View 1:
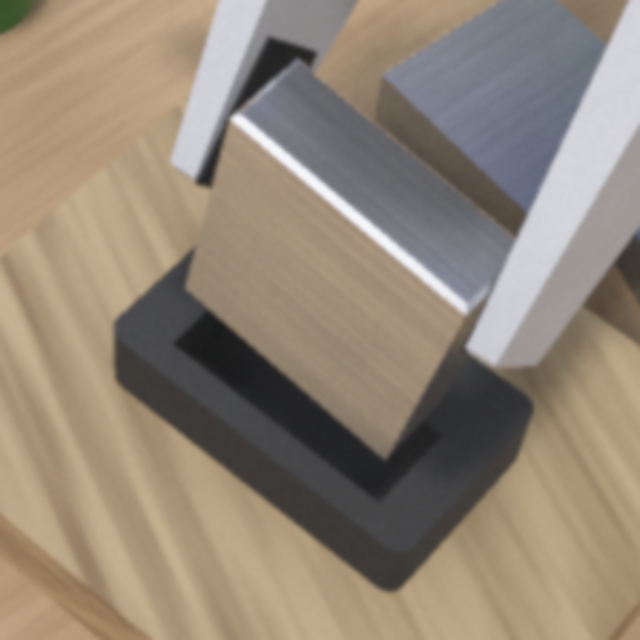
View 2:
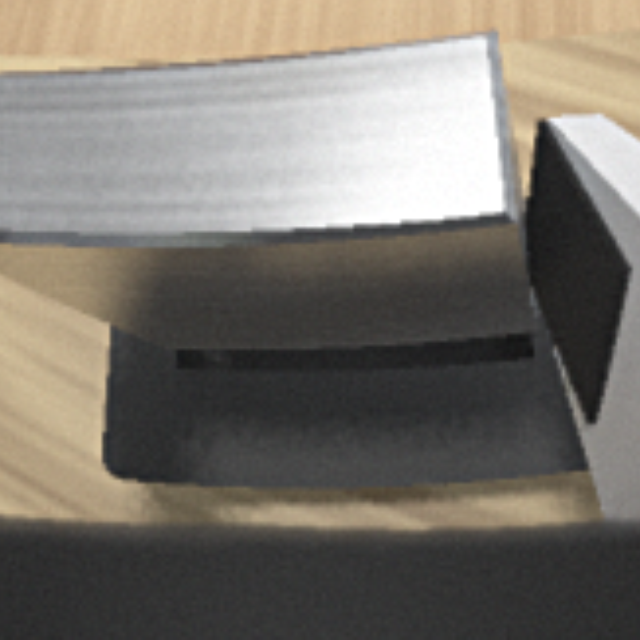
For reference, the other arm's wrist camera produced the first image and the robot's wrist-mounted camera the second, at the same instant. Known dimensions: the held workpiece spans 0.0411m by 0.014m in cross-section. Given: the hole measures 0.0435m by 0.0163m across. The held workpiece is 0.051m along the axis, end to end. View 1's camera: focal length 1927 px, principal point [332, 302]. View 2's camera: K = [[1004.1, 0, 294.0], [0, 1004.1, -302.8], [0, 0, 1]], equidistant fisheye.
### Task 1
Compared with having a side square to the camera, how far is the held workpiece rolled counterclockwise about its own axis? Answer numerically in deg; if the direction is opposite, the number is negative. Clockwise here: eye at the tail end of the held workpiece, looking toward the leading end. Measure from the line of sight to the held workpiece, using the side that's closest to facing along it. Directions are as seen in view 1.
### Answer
-20

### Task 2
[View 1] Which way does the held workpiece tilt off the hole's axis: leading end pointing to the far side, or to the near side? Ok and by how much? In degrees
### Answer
far side, 4°
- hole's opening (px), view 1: [306, 389]
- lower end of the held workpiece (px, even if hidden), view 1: [312, 346]
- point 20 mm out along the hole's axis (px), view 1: [315, 324]
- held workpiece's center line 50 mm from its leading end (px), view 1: [379, 185]
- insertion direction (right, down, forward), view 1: [-0.08, 0.53, 0.84]
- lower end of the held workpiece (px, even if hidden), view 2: [347, 289]
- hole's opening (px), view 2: [352, 308]
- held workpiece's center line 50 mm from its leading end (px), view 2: [206, 153]
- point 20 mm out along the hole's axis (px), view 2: [343, 277]
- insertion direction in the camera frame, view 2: [0.10, 0.71, 0.70]
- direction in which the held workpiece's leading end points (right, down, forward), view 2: [0.24, 0.69, 0.68]
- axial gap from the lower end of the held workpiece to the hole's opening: 13.3 mm
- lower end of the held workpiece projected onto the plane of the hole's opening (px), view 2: [353, 309]
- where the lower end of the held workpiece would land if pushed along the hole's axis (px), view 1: [306, 388]
